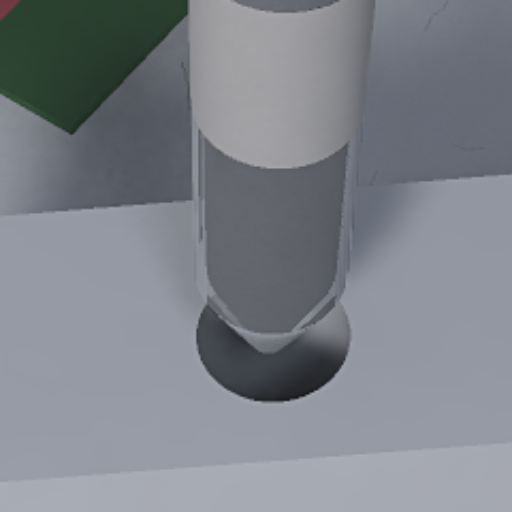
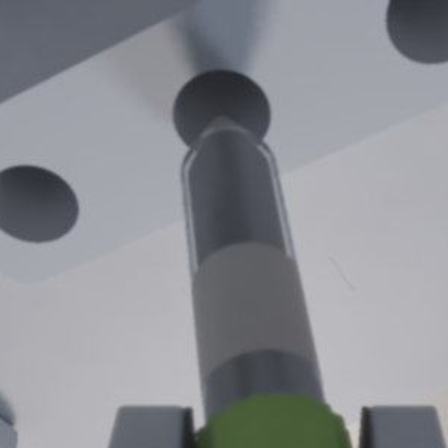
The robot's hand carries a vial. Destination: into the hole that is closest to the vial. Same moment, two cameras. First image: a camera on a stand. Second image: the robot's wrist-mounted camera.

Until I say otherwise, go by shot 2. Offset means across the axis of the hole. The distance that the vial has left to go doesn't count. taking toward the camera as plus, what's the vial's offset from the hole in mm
-1 mm
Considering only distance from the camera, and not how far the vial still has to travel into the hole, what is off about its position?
It is too far from the camera
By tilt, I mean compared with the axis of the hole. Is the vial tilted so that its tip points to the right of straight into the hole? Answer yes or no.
no
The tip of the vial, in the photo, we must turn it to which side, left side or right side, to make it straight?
right
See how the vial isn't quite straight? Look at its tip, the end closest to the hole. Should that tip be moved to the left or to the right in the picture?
Right
